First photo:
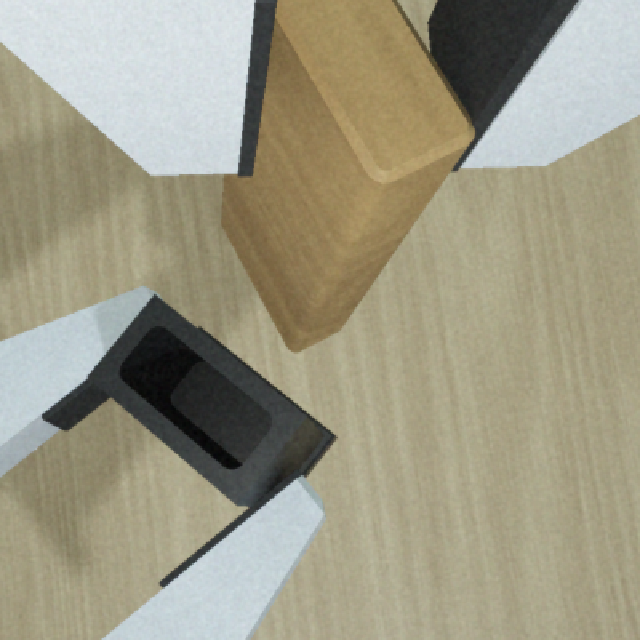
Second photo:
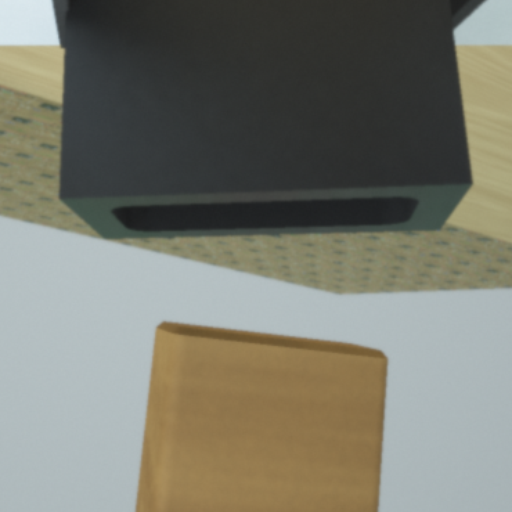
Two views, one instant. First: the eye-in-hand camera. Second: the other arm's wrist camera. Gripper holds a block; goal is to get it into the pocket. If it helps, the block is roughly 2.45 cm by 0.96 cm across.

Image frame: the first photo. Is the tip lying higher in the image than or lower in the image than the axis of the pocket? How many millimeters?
Higher, 18 mm
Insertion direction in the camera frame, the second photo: [0.01, -0.94, 0.33]
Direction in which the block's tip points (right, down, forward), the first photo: [-0.03, 0.28, 0.96]
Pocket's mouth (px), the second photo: (261, 215)
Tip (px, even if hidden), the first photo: (280, 273)
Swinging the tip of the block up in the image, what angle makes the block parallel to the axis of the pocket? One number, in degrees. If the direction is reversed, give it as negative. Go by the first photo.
+1
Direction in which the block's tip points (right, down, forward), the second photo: [0.12, -0.98, 0.18]
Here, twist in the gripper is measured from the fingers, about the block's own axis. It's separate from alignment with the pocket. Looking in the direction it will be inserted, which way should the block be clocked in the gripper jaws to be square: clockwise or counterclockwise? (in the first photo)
Clockwise
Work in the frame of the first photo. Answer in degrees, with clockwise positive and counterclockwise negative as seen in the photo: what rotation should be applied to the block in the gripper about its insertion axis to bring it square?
+25°
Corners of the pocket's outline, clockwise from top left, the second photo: (105, 206), (422, 195), (407, 224), (129, 232)
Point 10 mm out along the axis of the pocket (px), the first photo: (181, 388)
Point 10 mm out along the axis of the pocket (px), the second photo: (266, 331)
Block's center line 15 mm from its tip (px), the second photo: (257, 478)
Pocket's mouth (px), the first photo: (194, 396)
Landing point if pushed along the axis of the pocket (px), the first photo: (286, 285)
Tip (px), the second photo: (270, 335)
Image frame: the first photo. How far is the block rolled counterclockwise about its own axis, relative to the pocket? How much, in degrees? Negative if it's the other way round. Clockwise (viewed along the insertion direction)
-23
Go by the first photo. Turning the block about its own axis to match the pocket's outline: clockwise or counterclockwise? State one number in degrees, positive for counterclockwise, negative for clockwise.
+23
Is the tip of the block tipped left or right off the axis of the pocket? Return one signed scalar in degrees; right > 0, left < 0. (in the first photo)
-11
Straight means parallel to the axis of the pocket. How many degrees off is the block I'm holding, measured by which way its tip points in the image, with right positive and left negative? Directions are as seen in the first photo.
-11°
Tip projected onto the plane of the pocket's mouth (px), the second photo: (267, 260)
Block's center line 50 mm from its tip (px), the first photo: (316, 158)
